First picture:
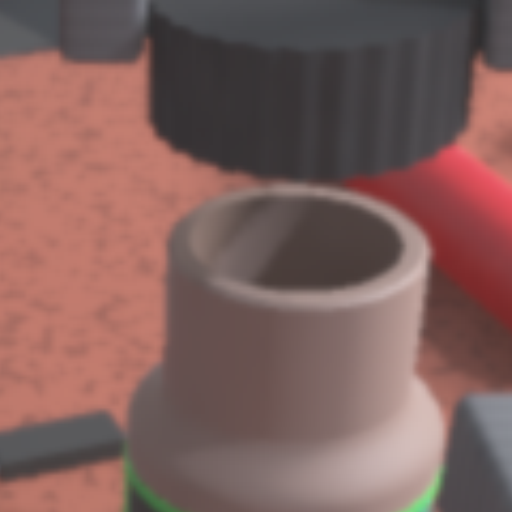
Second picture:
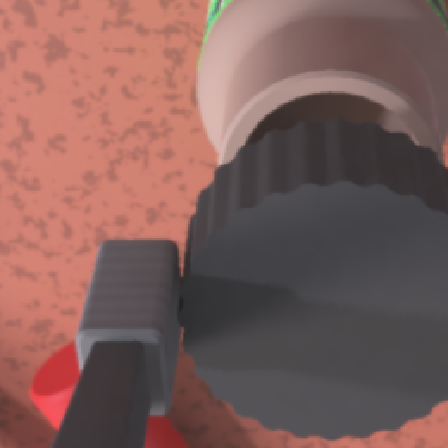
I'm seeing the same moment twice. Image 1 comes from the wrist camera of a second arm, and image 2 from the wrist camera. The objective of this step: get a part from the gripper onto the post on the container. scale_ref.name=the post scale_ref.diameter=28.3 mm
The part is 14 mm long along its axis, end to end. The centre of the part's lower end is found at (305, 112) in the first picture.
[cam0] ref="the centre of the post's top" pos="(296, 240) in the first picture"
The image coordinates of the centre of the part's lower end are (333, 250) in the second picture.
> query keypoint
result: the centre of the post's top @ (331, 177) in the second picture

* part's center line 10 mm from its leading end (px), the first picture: (310, 21)
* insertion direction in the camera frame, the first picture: [0.05, 0.82, 0.57]
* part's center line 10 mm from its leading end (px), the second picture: (336, 300)
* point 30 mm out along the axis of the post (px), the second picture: (335, 318)
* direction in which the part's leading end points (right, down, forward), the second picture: [-0.03, -0.56, 0.83]
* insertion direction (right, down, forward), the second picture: [-0.01, -0.56, 0.83]
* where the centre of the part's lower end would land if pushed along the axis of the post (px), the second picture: (331, 187)
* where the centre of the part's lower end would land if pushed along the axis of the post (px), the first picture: (296, 234)

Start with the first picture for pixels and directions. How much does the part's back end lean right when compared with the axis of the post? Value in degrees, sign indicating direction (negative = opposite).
-1

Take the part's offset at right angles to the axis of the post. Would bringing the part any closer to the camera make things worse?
No
